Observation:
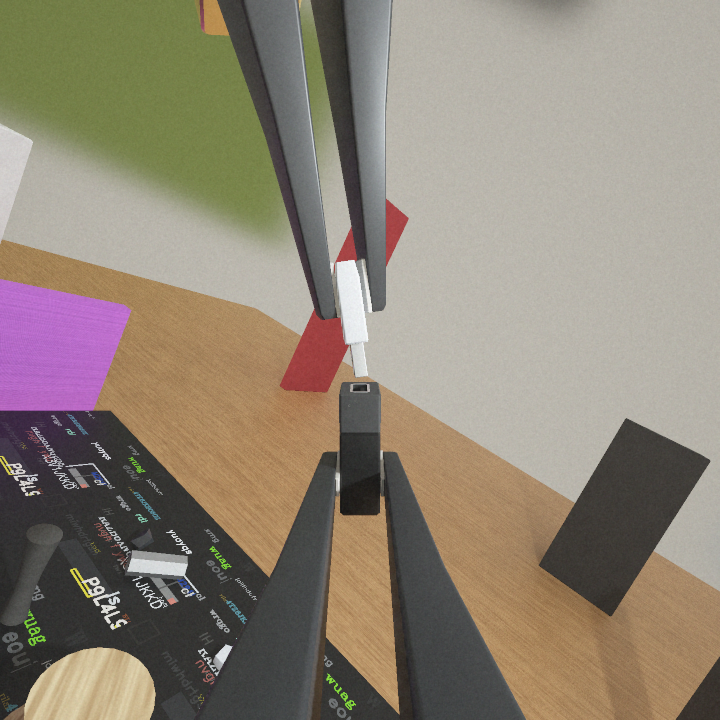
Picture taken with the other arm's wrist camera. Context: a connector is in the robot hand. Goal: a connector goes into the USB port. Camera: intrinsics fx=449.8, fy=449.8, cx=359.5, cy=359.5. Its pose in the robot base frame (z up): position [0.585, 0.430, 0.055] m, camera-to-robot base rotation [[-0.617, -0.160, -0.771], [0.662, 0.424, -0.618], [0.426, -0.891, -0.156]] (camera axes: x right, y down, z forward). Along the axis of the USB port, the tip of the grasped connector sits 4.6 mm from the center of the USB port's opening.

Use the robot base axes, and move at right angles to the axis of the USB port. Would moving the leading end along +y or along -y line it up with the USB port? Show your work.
Move right ≈ -0.2 mm, along [-0.62, 0.66, 0.43]
Move farther from the camera ≈ -1.6 mm, along [-0.74, -0.67, -0.02]
y: -0.2 × 0.66 + -1.6 × -0.67 = 0.9 mm
Final answer: +y
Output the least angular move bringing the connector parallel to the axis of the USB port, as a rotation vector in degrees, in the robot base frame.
[-6, -5, 0]
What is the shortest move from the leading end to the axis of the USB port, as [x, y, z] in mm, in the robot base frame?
[1.3, 0.9, 0.0]
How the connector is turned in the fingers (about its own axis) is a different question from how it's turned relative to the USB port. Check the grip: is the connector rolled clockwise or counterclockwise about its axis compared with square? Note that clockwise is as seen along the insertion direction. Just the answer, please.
Clockwise
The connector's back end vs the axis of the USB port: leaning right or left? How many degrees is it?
Left, 8°
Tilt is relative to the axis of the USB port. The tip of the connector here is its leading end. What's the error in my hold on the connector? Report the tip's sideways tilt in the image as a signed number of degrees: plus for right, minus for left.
8°
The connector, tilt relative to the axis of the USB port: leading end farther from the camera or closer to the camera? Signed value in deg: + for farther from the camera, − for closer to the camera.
0
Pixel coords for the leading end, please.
[360, 374]
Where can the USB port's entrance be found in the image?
[359, 387]
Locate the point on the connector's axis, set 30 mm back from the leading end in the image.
[348, 290]
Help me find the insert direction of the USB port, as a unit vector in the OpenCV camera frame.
[0.00, 0.99, 0.15]
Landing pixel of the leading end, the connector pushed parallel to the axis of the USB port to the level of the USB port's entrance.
[360, 386]
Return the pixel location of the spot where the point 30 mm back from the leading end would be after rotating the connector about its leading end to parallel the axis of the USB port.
[360, 289]
